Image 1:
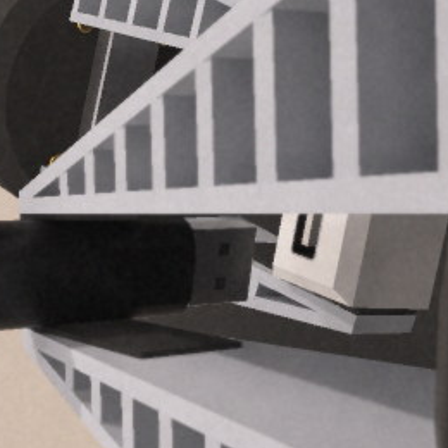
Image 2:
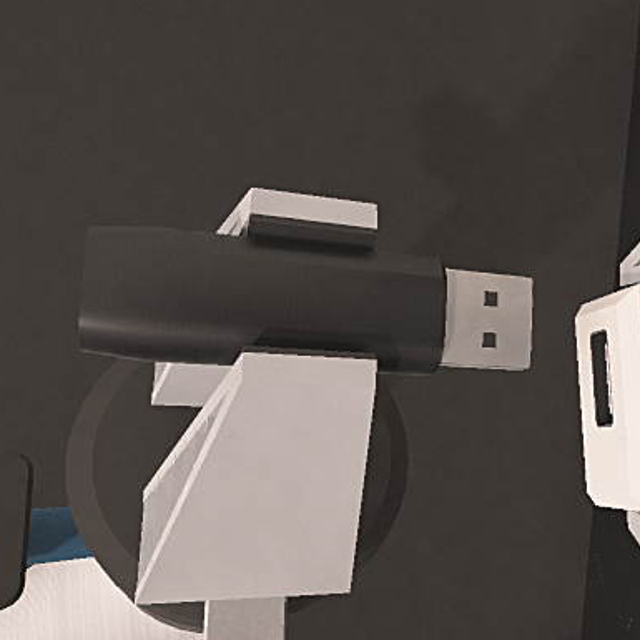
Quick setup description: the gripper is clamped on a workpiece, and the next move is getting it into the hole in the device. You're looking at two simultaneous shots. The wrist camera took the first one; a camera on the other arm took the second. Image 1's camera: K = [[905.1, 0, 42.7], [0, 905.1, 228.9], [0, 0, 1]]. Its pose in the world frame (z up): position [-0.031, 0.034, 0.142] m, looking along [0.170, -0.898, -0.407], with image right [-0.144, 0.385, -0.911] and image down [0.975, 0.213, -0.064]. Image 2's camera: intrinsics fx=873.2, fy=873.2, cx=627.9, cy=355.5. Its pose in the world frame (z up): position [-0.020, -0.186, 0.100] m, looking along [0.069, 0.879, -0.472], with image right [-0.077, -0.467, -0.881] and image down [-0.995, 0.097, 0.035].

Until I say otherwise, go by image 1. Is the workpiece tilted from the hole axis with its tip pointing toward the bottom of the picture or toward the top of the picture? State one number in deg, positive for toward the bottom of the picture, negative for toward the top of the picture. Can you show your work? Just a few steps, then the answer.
Tip at (244, 260)
30 mm back along its center line: (69, 271)
If it were straight, that would be at (71, 251)
The difference has a component of 19.8 px toward the bottom of the picture
At about 7.14 px/mm, that's 19.8 / 7.14 = 2.8 mm
Its rear end leans asin(2.8 / 30) = 5° that way, so its tip points toward the top of the picture
=> -5
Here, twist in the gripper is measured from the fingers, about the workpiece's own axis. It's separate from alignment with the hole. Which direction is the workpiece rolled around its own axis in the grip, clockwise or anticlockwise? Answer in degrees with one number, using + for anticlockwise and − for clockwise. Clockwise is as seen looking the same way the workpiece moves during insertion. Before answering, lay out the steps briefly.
Across its tip, its midline runs from (239, 297) to (249, 222)
Square in the fingers, that would run from (245, 299) to (243, 221)
So it's rolled about 14° clockwise
=> -14
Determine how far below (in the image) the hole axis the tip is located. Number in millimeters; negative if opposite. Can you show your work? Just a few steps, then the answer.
Tip at (244, 260), hole at (310, 216)
Gap along the axis ≈ 10.7 mm
Pushed straight in, it lands at (298, 262)
Its miss has a component of 47.1 px toward the bottom of the picture
Scale that way ≈ 6.32 px/mm
Offset = 47.1 / 6.32 = 7.5 mm
=> 7.5
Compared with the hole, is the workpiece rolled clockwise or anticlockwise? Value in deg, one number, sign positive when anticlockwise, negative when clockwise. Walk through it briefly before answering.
Across its tip, its midline runs from (239, 297) to (249, 222)
Matched to the hole, that would run from (240, 297) to (248, 222)
So it's rolled about 2° clockwise
=> -2
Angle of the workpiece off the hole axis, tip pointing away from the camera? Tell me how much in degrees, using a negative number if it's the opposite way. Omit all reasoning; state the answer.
-1
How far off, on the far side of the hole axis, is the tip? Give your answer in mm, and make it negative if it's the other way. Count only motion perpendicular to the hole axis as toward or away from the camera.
2.0
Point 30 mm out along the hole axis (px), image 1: (147, 203)
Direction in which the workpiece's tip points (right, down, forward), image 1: [0.91, -0.04, 0.41]
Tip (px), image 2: (526, 324)
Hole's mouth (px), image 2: (601, 378)
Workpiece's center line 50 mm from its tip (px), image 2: (86, 288)
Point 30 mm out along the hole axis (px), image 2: (380, 389)
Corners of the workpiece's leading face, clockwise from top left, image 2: (522, 282), (534, 277), (530, 368), (519, 370)
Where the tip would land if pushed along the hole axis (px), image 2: (599, 323)
